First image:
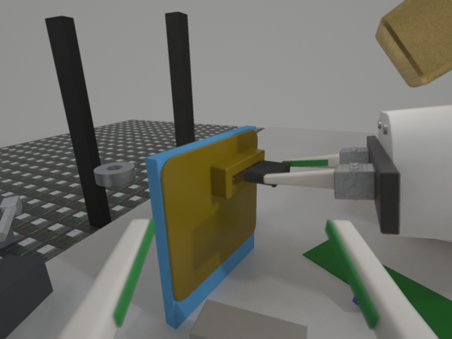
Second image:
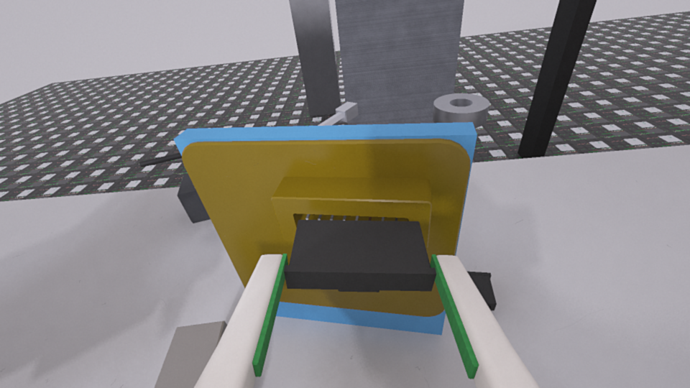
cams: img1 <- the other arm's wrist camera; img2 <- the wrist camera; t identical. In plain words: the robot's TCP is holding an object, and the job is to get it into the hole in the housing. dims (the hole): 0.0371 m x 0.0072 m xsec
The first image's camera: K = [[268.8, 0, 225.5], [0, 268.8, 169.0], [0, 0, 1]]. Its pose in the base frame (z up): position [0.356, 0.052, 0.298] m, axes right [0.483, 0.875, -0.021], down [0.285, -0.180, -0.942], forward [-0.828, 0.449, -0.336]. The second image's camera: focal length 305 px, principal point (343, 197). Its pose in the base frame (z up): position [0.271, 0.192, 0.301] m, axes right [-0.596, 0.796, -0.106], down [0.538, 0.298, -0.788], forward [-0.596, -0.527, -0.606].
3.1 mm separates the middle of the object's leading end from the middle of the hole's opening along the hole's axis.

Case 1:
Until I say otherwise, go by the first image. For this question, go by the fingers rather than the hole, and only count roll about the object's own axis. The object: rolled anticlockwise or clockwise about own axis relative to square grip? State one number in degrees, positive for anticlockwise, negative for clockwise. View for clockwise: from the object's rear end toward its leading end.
0
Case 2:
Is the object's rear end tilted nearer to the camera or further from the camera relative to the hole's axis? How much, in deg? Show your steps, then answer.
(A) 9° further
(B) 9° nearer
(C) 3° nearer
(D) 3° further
If it were straight, the object would be seen about 63° from end-on
It's seen about 72° from end-on
Its rear end leans 72 - 63 = 9° further from the camera, so its leading end points nearer to the camera
Answer: A
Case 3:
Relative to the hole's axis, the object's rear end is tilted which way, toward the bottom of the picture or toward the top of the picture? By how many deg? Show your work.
Leading end at (254, 169)
10 mm back along its center line: (268, 171)
If it were straight, that would be at (267, 172)
The difference has a component of 0.8 px toward the top of the picture
At about 1.54 px/mm, that's 0.8 / 1.54 = 0.5 mm
Its rear end leans asin(0.5 / 10) = 3° that way, so its leading end points toward the bottom of the picture
Answer: up, 3°
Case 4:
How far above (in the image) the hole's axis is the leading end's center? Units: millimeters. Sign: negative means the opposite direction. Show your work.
Leading end at (254, 169), hole at (247, 172)
Gap along the axis ≈ 3.1 mm
Pushed straight in, it lands at (250, 169)
Its miss has a component of 3.9 px toward the top of the picture
Scale that way ≈ 1.49 px/mm
Offset = 3.9 / 1.49 = 2.6 mm
Answer: 2.6
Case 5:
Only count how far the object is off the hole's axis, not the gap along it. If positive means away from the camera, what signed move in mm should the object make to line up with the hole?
-2.6 mm
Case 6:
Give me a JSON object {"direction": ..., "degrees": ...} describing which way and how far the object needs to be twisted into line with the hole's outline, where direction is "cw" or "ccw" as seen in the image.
{"direction": "ccw", "degrees": 6}
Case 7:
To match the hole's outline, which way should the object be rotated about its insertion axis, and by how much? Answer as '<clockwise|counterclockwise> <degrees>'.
counterclockwise 6
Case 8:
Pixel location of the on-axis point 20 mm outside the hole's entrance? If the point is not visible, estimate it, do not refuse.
(275, 178)
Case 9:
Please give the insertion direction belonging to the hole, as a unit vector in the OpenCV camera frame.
[-0.82, -0.17, 0.54]
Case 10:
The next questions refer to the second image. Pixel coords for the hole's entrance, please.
(349, 224)
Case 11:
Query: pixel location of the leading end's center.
(358, 227)
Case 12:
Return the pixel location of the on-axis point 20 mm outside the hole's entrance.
(337, 274)
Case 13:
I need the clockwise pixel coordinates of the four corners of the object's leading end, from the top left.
(297, 219), (419, 220), (416, 236), (300, 234)
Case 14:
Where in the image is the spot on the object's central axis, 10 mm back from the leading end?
(358, 252)
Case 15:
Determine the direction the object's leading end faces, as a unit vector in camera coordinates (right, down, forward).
[0.02, -0.62, 0.79]
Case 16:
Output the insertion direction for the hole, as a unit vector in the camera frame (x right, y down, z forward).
[0.18, -0.61, 0.77]
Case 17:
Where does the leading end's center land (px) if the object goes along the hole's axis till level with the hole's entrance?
(359, 221)
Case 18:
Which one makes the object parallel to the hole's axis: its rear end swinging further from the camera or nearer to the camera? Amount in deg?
further, 2°
